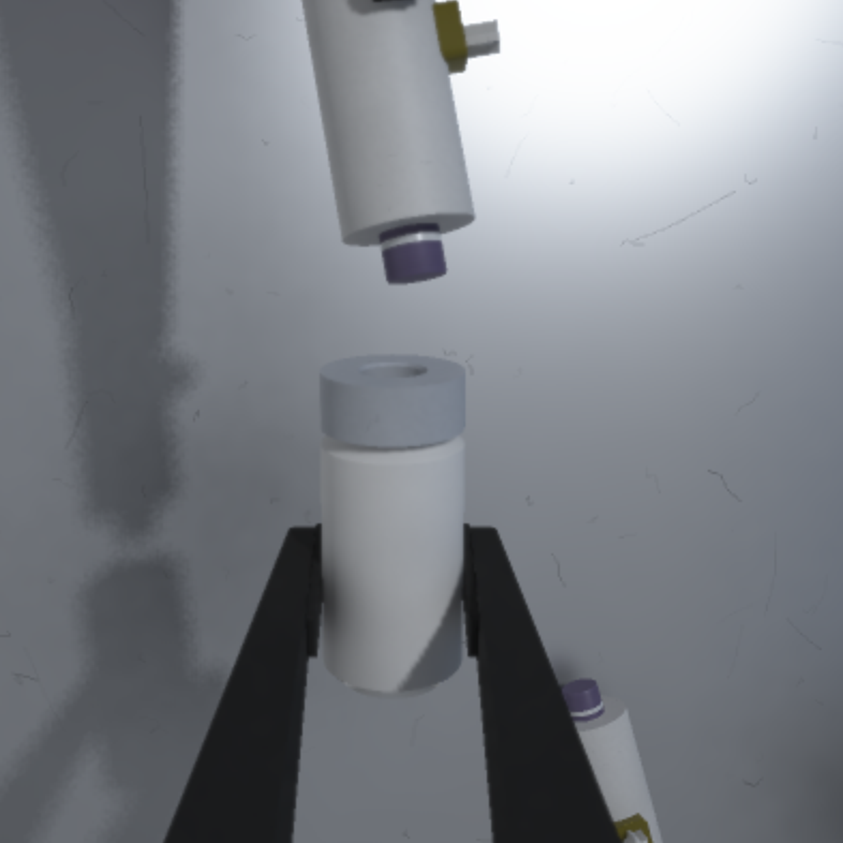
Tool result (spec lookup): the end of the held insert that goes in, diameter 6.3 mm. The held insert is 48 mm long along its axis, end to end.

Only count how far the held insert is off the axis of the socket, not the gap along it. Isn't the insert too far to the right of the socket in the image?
Yes
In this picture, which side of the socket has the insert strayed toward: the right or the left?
It has strayed toward the right.
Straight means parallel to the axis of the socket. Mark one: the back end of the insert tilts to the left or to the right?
left
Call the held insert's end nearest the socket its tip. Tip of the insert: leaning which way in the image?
Right
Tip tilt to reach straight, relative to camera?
16.1° away from the camera.
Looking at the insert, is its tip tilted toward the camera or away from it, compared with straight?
toward
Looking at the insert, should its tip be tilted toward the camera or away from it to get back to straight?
away
